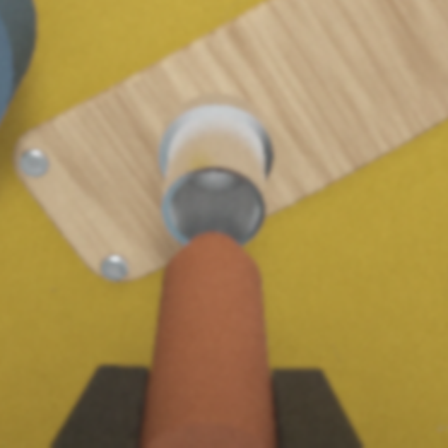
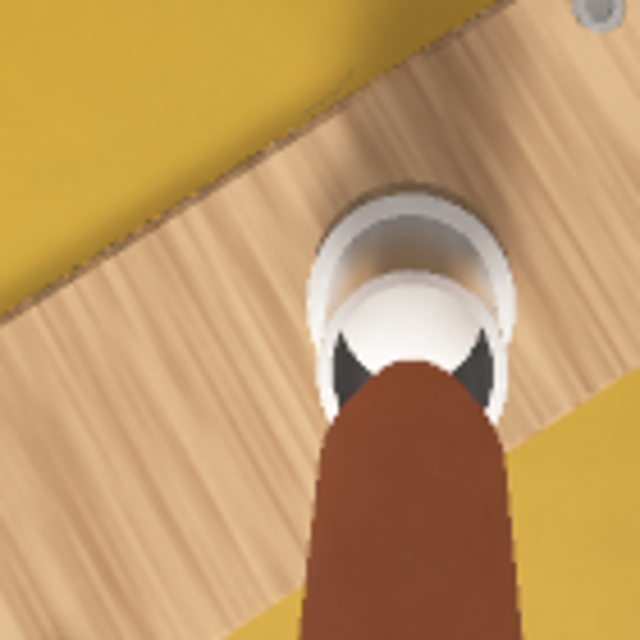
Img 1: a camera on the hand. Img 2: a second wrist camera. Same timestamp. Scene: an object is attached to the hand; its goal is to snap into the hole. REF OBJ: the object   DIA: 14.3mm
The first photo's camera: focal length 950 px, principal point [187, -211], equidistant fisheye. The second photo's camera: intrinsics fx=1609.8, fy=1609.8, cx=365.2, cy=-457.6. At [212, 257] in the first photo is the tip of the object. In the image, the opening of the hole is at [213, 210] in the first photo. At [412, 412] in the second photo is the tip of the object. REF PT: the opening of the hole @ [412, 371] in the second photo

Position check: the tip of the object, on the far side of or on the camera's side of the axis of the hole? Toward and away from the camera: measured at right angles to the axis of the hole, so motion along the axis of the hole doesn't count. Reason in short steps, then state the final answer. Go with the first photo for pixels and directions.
The first photo: tip at [212, 257], hole at [213, 210]
The second photo: tip at [412, 412], hole at [412, 371]
Let g be the gap along the axis, d the offset away from the first photo's camera, and s the offset to the right in the first photo
s ≈ 0.1 mm
In the first photo it looks 7.4 mm out along the axis: 0.52 g + 0.86 d = 7.4
In the second photo it looks 2.9 mm out along the axis: 0.32 g - 0.95 d - 0.05 s = 2.9
Solving: g = 12.4 mm, d = 1.1 mm
Answer: far side
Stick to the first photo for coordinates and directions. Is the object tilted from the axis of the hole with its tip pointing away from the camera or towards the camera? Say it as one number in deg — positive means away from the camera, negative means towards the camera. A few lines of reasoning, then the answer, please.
If it were straight, the object would be seen about 34° from end-on
It's seen about 27° from end-on
Its tail end leans 34 - 27 = 7° towards the camera, so its tip points away from the camera
Answer: 7
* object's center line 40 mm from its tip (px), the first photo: [209, 406]
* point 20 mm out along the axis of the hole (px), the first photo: [210, 279]
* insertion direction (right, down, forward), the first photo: [0.05, -0.10, 0.99]
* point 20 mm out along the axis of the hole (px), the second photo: [415, 464]
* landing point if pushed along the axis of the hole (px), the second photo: [411, 358]
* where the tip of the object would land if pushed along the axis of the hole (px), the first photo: [214, 216]
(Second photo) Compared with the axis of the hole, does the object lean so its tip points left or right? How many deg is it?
right, 1°
